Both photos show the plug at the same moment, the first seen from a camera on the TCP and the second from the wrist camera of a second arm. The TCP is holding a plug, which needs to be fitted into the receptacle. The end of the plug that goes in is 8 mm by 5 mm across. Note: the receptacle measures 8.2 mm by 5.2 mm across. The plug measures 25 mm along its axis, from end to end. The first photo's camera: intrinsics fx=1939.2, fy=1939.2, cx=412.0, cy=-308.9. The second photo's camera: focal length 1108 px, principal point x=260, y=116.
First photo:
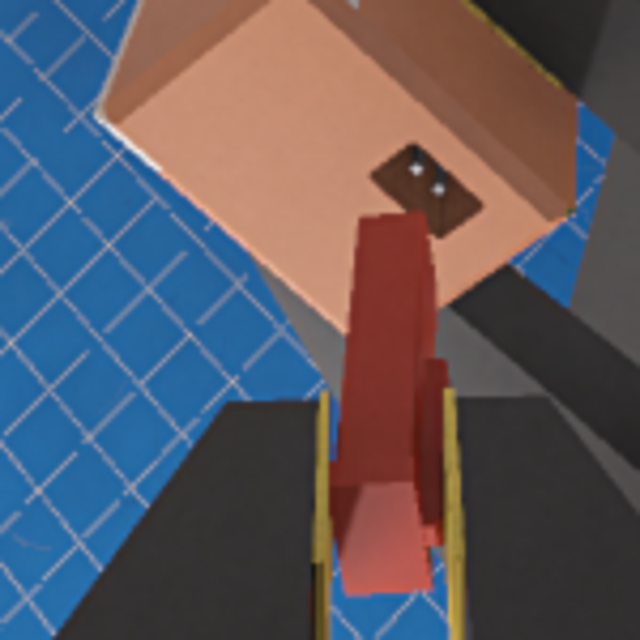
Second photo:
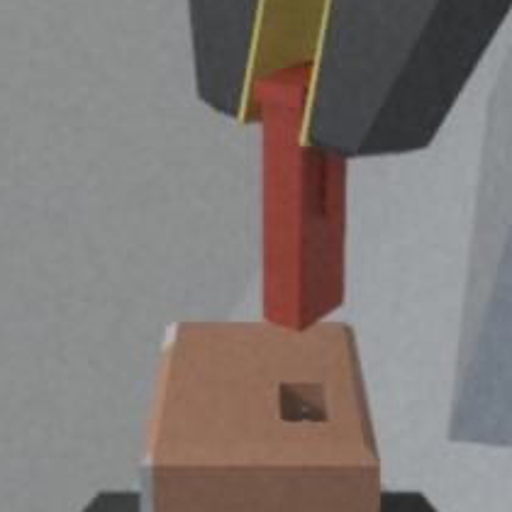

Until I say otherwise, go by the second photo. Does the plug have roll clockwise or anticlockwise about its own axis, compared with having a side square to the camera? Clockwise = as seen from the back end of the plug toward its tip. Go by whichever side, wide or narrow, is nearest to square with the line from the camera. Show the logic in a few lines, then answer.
Across its tip, its midline runs from x=283, y=306 to x=324, y=319
Square to the camera, that would run from x=279, y=312 to x=328, y=313
So it's rolled about 35° clockwise
Answer: Clockwise
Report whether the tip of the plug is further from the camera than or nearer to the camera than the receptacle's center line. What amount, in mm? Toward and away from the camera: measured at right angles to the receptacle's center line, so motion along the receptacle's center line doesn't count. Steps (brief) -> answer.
The second photo: tip at x=303, y=312, receptacle at x=305, y=401
The first photo: tip at x=398, y=253, receptacle at x=426, y=191
Let g be the gap along the axis, d the offset away from the second photo's camera, and s the offset to the right in the second photo
s ≈ -0.2 mm
In the second photo it looks 8.7 mm out along the axis: 0.89 g + 0.46 d = 8.7
In the first photo it looks 4.6 mm out along the axis: 0.62 g - 0.54 d - 0.58 s = 4.6
Solving: g = 8.8 mm, d = 1.8 mm
Answer: Further, 1.8 mm
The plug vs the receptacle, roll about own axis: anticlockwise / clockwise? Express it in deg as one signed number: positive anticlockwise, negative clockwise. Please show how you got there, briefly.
Across its tip, its midline runs from x=283, y=306 to x=324, y=319
Matched to the receptacle, that would run from x=279, y=312 to x=328, y=312
So it's rolled about 37° clockwise
Answer: -37
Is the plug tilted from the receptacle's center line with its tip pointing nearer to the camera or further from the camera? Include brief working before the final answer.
If it were straight, the plug would be seen about 67° from end-on
It's seen about 63° from end-on
Its back end leans 67 - 63 = 4° nearer to the camera, so its tip points further from the camera
Answer: Further
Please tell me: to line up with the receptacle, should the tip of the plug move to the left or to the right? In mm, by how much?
Right, 0.2 mm
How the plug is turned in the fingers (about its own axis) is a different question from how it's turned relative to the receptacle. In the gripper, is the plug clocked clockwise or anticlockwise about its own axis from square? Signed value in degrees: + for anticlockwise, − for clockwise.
7
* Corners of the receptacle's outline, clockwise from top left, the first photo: x=365, y=176, x=414, y=139, x=487, y=206, x=438, y=241
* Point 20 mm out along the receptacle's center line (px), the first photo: x=403, y=376
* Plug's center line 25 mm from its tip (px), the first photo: x=378, y=538
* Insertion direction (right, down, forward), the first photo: [0.09, -0.39, 0.91]
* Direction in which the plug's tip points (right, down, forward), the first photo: [0.04, -0.44, 0.90]
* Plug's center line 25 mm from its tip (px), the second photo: x=306, y=74
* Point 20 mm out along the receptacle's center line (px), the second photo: x=307, y=213
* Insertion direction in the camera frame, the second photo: [0.00, 0.97, 0.23]
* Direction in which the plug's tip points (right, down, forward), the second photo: [0.00, 0.96, 0.29]
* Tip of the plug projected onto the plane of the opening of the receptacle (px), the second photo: x=303, y=392
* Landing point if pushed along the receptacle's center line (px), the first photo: x=408, y=177
